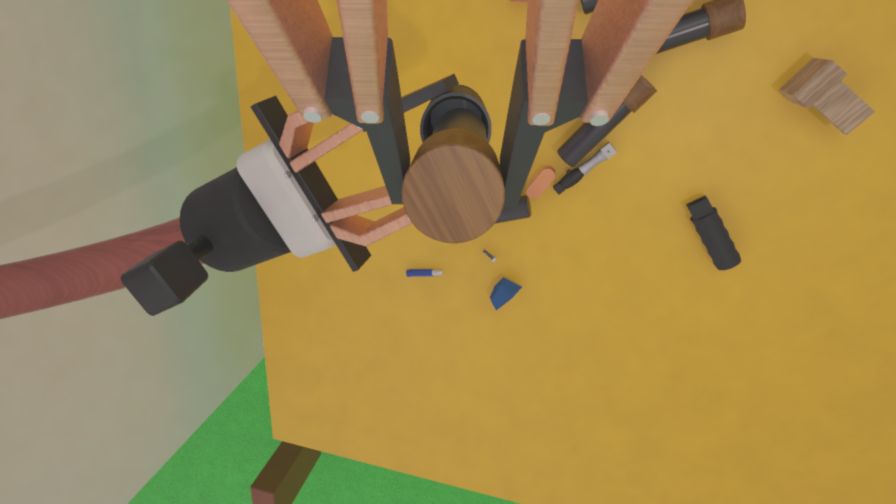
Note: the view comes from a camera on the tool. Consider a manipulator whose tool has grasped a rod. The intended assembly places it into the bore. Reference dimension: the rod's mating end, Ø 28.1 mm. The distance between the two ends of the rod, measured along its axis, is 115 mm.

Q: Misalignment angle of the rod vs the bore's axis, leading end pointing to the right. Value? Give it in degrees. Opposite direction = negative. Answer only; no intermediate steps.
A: 1

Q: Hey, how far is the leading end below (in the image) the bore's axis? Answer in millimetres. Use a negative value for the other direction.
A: 2.0

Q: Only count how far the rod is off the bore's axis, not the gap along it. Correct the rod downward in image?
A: No

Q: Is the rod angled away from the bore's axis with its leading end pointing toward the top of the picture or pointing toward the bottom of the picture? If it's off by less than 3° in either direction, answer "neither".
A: neither

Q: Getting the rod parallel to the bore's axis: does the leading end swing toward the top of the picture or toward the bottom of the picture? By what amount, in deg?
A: down, 1°
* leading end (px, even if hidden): [460, 133]
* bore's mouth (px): [455, 130]
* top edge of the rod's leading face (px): [460, 110]
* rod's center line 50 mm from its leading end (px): [457, 153]
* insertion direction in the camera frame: [0.02, -0.39, 0.92]
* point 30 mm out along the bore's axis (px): [455, 139]
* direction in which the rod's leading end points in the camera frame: [0.04, -0.41, 0.91]

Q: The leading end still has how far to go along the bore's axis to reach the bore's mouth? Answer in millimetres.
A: Hard to tell from nearly end-on: about 0 to 7 mm. A look from the side would help.
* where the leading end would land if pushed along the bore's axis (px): [460, 133]
